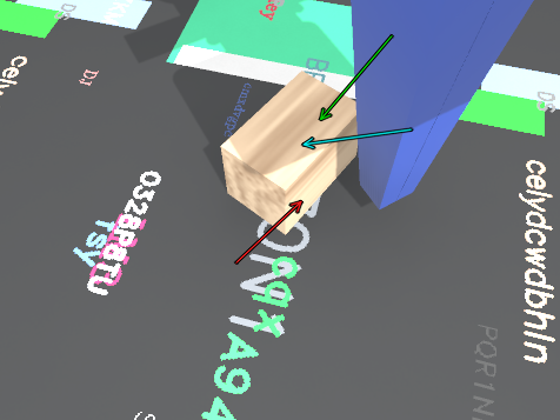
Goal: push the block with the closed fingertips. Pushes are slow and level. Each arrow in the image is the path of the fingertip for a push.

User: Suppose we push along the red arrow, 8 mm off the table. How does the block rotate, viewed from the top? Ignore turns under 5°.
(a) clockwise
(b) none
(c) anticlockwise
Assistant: c
